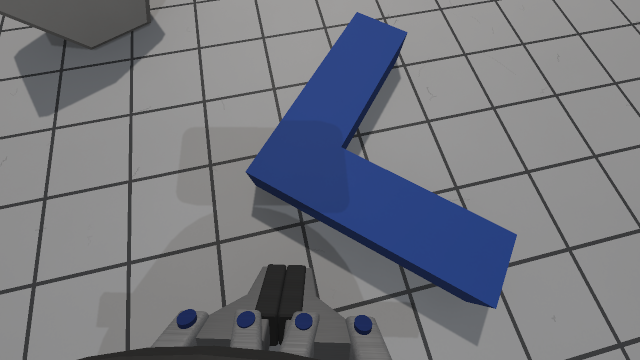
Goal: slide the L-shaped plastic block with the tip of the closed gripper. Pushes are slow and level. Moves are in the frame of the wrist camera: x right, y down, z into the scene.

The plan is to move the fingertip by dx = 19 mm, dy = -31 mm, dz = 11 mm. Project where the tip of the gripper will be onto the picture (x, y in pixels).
(339, 187)

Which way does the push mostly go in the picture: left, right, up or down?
up

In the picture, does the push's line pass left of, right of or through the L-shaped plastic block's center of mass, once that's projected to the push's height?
Through it

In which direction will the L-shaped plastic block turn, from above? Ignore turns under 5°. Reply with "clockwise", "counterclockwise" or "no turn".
no turn

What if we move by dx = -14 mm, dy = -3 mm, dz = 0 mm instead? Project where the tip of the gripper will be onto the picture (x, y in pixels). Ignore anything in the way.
(247, 268)

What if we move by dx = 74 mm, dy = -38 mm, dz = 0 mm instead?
(499, 170)
